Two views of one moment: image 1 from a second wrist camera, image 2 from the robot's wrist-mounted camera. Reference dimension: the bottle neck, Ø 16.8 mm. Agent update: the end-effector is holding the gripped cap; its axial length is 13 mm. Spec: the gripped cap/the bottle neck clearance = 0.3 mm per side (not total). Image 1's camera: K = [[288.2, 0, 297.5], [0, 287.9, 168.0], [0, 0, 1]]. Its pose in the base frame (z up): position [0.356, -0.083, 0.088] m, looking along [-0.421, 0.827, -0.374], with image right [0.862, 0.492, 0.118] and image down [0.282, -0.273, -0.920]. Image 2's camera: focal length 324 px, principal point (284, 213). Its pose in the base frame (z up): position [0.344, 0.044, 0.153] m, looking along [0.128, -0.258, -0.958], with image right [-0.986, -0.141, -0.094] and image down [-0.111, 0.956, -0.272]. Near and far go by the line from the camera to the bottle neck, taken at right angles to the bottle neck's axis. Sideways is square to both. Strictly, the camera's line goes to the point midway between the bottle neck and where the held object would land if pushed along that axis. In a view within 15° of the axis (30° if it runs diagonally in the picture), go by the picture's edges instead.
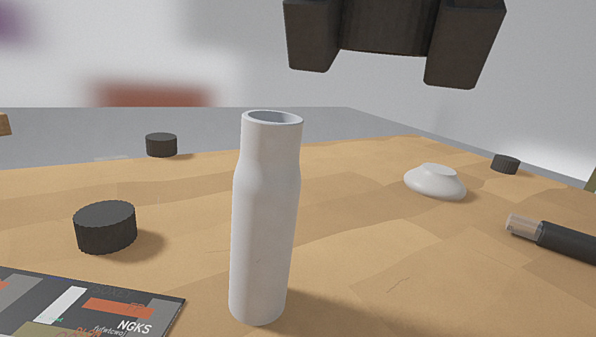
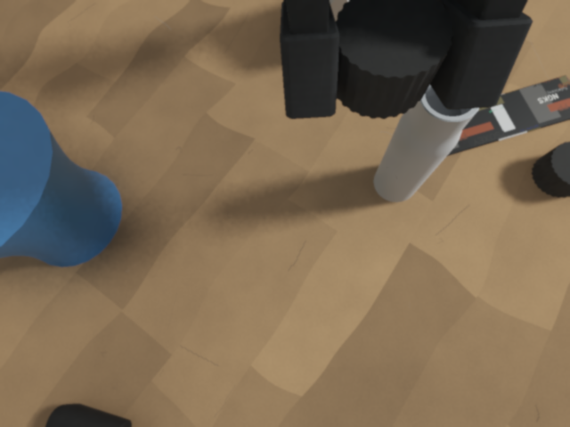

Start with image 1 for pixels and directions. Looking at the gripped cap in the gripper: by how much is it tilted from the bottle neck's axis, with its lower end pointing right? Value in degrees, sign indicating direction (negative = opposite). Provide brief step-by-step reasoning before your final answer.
Lower end at (380, 52)
10 mm back along its center line: (389, 6)
If it were straight, that would be at (390, 6)
The difference has a component of 1.1 px left
At about 4.36 px/mm, that's 1.1 / 4.36 = 0.3 mm
Its tail end leans asin(0.3 / 10) = 2° that way, so its lower end points right
Answer: 2
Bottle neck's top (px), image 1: (273, 116)
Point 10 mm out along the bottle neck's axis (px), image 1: (276, 78)
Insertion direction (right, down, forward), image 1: [-0.12, 0.92, 0.37]
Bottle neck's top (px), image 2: (450, 94)
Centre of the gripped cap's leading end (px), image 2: (378, 76)
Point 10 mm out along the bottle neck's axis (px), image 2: (466, 70)
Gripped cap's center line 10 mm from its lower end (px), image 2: (388, 41)
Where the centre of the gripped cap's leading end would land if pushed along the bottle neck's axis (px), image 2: (365, 122)
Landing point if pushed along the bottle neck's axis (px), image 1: (364, 128)

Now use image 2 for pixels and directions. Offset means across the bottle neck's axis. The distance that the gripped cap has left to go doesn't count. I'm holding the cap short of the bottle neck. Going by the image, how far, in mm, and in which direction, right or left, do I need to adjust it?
17.9 mm, right

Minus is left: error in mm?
-17.9 mm
